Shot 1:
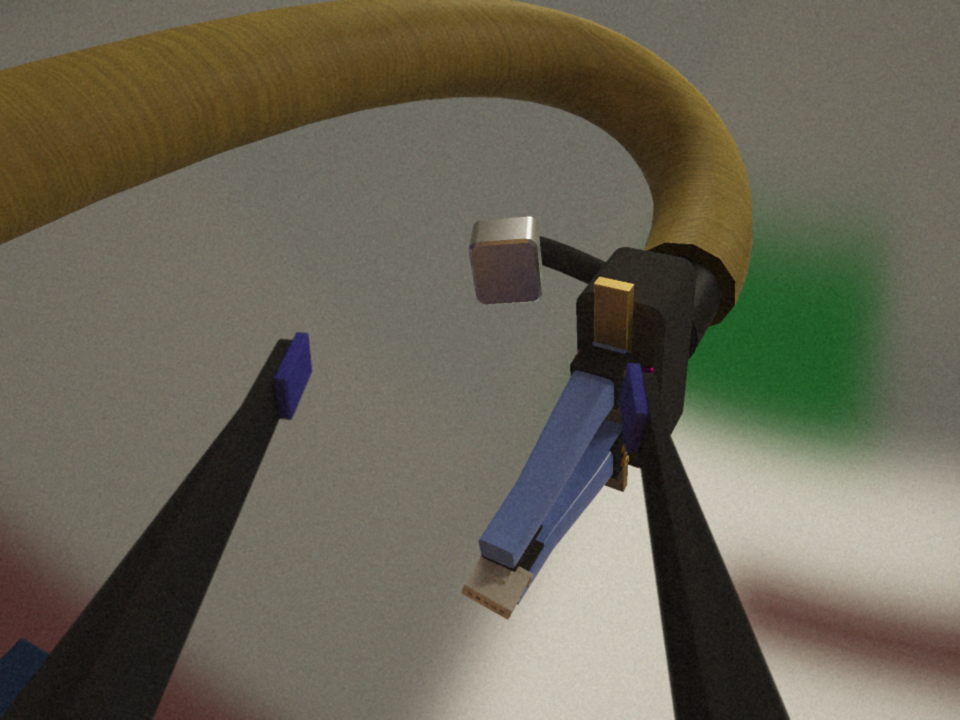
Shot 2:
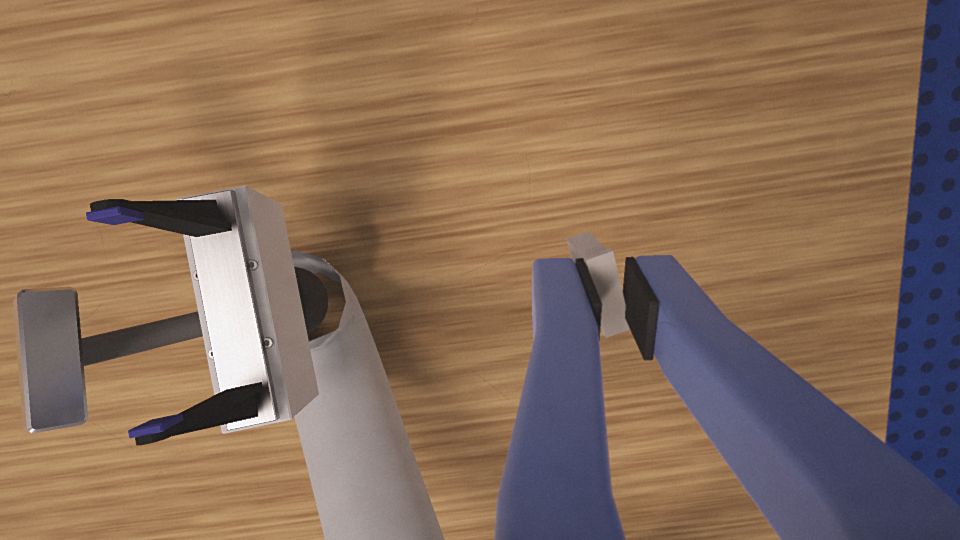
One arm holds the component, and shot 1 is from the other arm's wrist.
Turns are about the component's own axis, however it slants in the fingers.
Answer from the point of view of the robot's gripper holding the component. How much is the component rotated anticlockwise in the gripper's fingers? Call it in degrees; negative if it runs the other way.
15

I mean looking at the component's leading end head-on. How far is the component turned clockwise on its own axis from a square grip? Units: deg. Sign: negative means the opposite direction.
15

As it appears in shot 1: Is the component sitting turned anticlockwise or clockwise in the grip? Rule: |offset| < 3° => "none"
clockwise
